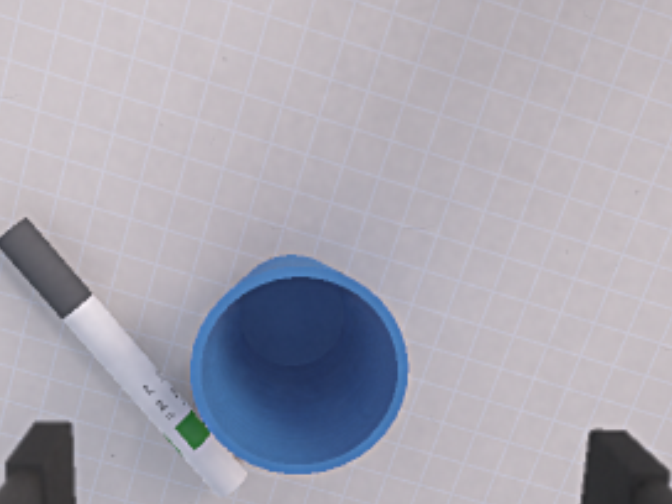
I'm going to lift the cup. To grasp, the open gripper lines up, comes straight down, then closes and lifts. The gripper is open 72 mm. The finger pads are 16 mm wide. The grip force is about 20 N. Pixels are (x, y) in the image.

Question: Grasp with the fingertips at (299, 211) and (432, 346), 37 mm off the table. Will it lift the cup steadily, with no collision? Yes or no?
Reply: No
